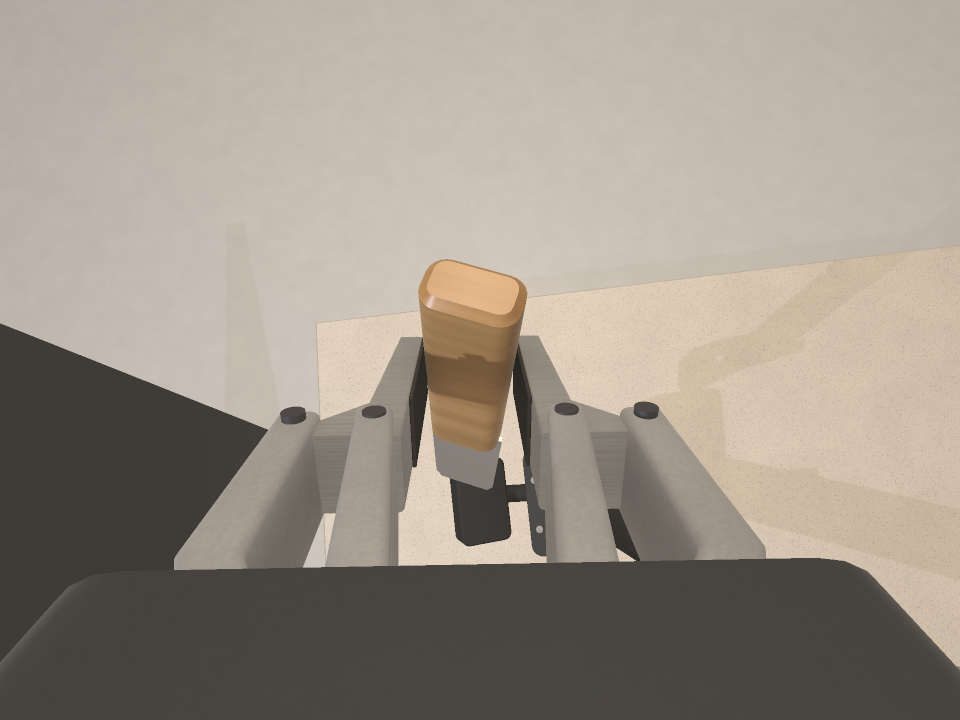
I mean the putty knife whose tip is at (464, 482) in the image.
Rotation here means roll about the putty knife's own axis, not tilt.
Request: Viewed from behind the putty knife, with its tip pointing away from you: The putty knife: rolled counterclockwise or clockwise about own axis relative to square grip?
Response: clockwise
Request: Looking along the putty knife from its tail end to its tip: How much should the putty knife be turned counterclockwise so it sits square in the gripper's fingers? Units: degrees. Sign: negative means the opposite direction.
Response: 19
